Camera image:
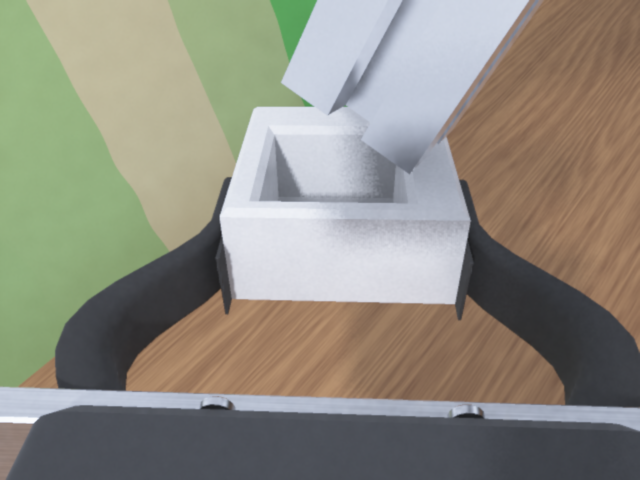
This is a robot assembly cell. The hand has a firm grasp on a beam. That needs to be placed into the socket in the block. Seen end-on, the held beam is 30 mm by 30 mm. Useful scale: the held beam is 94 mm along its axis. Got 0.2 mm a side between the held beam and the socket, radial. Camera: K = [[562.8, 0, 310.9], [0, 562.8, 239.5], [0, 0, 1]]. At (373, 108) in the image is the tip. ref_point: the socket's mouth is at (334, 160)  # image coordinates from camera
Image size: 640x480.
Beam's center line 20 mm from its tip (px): (425, 19)
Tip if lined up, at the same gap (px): (334, 107)
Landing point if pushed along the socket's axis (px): (371, 160)
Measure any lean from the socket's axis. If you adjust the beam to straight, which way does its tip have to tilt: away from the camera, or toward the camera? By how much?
Toward the camera, 2 degrees
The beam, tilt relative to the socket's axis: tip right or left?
Left
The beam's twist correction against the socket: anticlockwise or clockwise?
The twist correction is anticlockwise.
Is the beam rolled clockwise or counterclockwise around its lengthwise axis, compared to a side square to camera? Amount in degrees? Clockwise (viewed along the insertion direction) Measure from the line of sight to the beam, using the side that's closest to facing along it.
Clockwise, 12 deg
